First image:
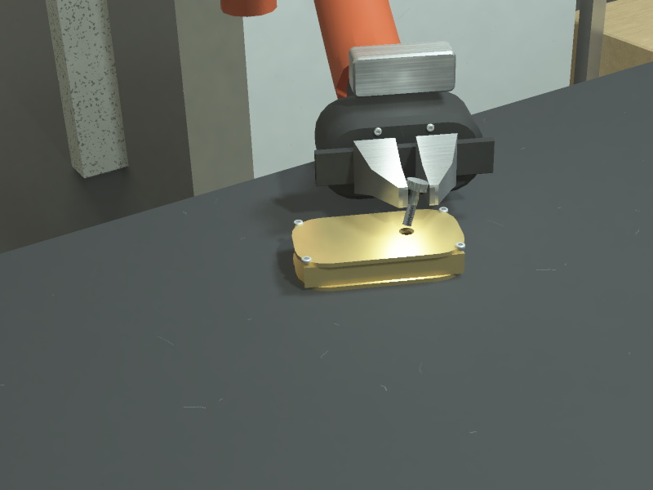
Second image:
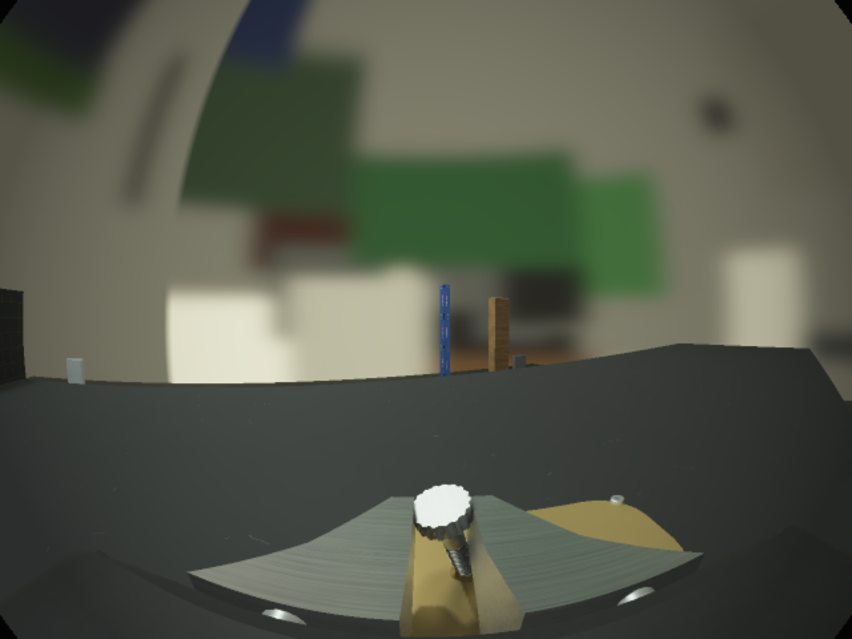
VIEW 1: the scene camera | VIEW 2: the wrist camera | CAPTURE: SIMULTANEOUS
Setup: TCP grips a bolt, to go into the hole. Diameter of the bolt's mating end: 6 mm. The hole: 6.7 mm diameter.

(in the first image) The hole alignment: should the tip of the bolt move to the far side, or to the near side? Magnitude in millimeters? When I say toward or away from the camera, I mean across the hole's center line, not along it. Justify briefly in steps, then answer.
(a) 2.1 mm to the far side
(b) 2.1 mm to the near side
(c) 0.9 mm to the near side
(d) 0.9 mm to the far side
The first image: tip at (406,224), hole at (406,231)
The second image: tip at (466,568), hole at (466,571)
Let g be the gap along the axis, d the offset away from the first image's camera, and s the offset to the right in the first image
s ≈ 0.1 mm
In the first image it looks 4.0 mm out along the axis: 0.88 g + 0.48 d = 4.0
In the second image it looks 0.9 mm out along the axis: 0.71 g - 0.7 d + 0.01 s = 0.9
Solving: g = 3.4 mm, d = 2.1 mm
=> b
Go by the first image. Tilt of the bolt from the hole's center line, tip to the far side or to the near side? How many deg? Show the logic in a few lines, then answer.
Tip at (406,224)
20 mm back along its center line: (415,194)
If it were straight, that would be at (407,195)
The difference has a component of 3.4 px to the far side
At about 0.75 px/mm, that's 3.4 / 0.75 = 4.5 mm
Its top leans asin(4.5 / 20) = 13° that way, so its tip points to the near side
=> Near side, 13°
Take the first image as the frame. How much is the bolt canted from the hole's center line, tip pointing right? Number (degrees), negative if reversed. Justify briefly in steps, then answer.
Tip at (406,224)
20 mm back along its center line: (415,194)
If it were straight, that would be at (407,195)
The difference has a component of 8.1 px right
At about 1.65 px/mm, that's 8.1 / 1.65 = 4.9 mm
Its top leans asin(4.9 / 20) = 14° that way, so its tip points left
=> -14
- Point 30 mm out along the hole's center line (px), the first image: (406,187)
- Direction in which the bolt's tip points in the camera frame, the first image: [-0.23, 0.93, 0.28]
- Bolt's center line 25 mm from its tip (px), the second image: (443,514)
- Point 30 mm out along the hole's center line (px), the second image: (472,489)
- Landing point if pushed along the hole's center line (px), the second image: (465,576)
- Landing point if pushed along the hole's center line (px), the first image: (406,229)
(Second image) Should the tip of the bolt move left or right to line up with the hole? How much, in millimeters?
Right, 0.2 mm
